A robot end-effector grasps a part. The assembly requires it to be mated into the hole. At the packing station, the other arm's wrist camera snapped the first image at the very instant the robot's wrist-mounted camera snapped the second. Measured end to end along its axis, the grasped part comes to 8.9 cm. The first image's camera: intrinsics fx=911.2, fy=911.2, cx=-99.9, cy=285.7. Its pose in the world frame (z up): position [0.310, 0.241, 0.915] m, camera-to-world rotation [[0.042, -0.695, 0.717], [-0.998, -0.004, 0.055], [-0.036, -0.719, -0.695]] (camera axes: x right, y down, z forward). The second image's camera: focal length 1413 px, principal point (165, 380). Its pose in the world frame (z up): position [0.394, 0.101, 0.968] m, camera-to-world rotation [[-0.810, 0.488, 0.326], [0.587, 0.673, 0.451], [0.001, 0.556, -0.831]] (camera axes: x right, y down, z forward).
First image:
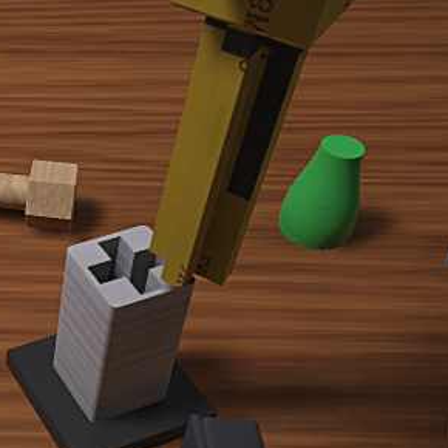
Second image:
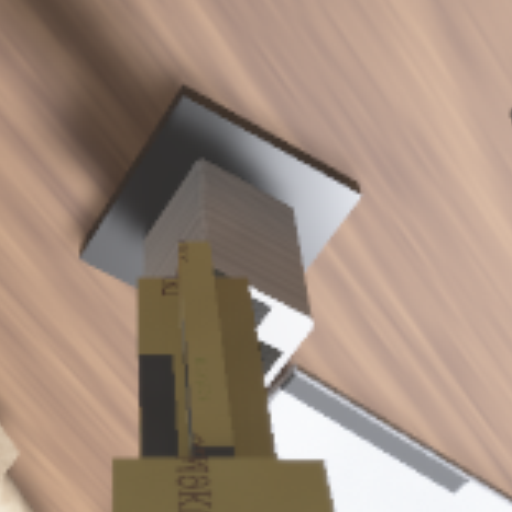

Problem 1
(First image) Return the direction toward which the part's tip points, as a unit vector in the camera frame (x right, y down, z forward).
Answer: [0.02, 0.69, 0.72]
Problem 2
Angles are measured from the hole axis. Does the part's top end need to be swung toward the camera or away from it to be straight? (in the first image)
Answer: The top end needs to be swung away from the camera.
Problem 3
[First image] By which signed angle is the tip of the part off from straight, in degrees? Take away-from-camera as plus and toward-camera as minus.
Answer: +2°
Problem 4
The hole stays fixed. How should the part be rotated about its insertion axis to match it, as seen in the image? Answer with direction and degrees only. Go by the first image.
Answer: clockwise 29 degrees
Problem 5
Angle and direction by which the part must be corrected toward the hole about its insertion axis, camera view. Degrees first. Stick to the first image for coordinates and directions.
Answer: 29° clockwise
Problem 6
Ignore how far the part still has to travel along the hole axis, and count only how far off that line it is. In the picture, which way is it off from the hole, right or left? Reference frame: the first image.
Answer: right
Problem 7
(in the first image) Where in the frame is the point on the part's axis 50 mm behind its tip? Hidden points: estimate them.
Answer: (248, 59)
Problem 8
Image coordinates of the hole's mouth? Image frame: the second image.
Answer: (226, 341)
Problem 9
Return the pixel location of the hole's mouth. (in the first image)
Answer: (130, 264)
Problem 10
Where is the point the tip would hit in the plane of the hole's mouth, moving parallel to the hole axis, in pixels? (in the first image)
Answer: (187, 270)
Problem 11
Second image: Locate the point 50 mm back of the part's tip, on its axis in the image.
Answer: (208, 479)
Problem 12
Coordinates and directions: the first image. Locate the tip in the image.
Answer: (188, 264)
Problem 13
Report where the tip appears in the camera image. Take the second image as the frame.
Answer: (192, 288)
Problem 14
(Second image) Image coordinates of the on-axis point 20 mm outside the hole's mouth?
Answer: (231, 414)
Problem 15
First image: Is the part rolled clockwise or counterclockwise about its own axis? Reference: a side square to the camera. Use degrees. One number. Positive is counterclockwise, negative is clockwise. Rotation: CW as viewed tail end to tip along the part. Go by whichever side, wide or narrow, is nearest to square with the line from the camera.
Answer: -17
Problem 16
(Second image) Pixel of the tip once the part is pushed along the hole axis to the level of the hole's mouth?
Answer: (191, 283)
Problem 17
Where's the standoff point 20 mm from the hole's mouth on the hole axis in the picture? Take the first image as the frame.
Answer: (144, 190)
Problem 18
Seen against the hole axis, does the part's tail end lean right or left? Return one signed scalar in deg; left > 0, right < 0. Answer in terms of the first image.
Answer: -2
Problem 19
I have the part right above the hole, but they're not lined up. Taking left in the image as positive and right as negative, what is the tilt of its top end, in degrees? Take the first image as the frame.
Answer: -2°
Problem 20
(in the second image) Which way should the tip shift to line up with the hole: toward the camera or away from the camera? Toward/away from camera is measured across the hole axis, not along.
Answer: away
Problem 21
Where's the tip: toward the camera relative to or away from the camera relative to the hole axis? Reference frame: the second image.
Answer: toward
